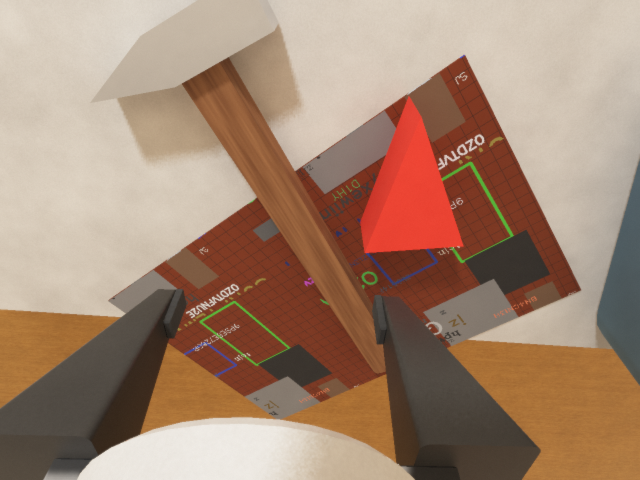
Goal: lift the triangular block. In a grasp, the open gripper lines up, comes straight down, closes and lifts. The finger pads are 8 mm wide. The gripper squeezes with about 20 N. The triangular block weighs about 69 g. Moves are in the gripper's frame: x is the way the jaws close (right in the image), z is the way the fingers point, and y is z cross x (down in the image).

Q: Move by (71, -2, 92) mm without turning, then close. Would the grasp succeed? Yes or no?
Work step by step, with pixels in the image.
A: Open fingertips: (364, 178) and (487, 183)
Their height above the table: 29 mm
Way in: clear.
The fingers overlap it by 4 mm from their tips.
Width at the pads: 28 mm
Once gripped, the pads press on it about 20° from head-on.
Weight: about 69 g
Center of mass: (410, 196), 17 mm horizontally from the middle of where it's gripped
The pads can hold that.
Answer: Yes

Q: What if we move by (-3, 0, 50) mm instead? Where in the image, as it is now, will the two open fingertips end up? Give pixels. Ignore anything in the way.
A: (209, 219) and (355, 224)

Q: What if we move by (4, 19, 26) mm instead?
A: (217, 287) and (370, 292)

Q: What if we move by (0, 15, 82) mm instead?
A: (230, 210) and (353, 215)

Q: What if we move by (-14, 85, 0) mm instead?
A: (181, 427) and (321, 431)

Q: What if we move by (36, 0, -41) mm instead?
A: (280, 404) and (519, 410)

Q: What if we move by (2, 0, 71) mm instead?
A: (228, 196) and (362, 201)

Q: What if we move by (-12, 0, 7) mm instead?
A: (157, 283) and (338, 289)
